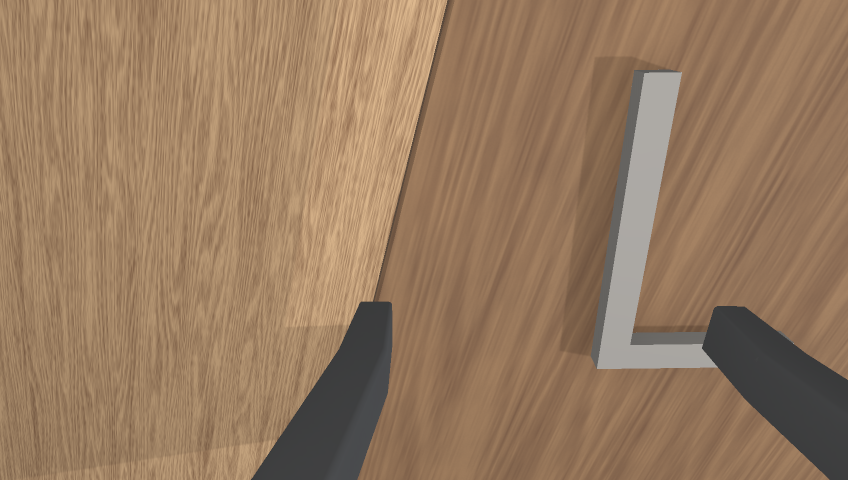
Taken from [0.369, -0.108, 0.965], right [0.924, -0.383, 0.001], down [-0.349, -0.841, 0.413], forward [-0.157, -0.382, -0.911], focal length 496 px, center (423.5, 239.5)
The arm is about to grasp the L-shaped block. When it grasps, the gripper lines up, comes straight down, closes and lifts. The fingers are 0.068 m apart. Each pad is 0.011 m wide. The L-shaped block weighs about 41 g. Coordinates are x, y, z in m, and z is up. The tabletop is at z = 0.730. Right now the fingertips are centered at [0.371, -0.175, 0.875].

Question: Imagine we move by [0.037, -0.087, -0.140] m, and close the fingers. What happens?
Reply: It's held firmly, and lifts cleanly.

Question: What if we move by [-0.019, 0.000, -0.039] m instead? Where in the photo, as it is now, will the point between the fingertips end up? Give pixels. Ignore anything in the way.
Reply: [455, 270]

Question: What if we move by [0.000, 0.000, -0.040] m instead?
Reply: [518, 247]

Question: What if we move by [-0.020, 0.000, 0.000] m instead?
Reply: [462, 355]

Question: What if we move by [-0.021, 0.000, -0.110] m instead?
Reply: [442, 193]

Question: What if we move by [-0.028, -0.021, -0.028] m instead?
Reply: [454, 357]
